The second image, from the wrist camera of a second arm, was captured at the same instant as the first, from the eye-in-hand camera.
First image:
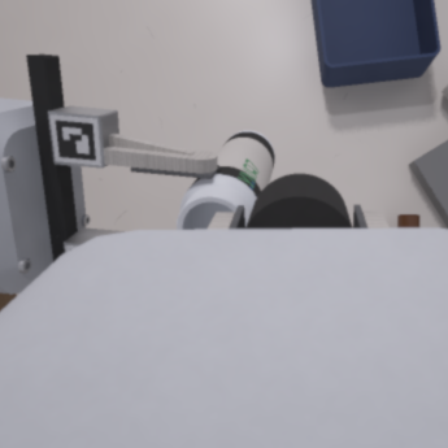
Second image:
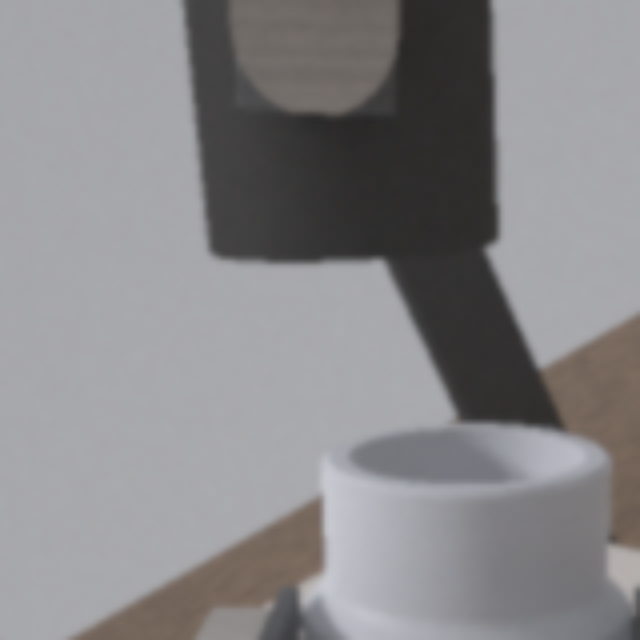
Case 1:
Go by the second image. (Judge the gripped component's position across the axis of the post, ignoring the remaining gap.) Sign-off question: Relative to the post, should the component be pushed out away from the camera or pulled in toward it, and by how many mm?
In toward the camera, 27.8 mm
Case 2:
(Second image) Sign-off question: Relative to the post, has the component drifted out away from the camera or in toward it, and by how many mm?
Out away from the camera, 27.8 mm
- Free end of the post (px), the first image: (212, 230)
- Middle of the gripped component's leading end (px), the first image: (299, 220)
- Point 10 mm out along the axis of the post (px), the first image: (206, 242)
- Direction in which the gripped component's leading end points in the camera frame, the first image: [0.00, -0.34, 0.94]
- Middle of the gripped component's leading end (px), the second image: (355, 246)
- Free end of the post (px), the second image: (466, 454)
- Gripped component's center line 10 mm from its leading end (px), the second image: (347, 135)
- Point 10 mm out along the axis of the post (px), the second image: (466, 328)
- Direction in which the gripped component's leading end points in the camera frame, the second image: [0.04, 0.93, 0.36]
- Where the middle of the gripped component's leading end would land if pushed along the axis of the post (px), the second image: (360, 388)
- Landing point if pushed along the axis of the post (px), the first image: (300, 204)
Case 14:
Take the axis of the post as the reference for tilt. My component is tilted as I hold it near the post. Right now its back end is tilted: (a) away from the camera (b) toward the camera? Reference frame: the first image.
b
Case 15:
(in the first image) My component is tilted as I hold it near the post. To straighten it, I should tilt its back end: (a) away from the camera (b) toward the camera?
a
